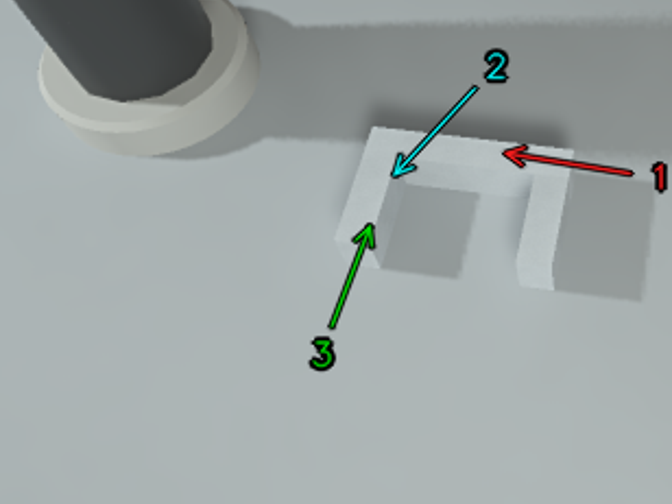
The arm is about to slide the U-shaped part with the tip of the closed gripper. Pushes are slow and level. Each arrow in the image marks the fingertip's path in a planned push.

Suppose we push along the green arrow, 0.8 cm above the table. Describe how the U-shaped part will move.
It slides, and turns clockwise by about 15° (seen from above).
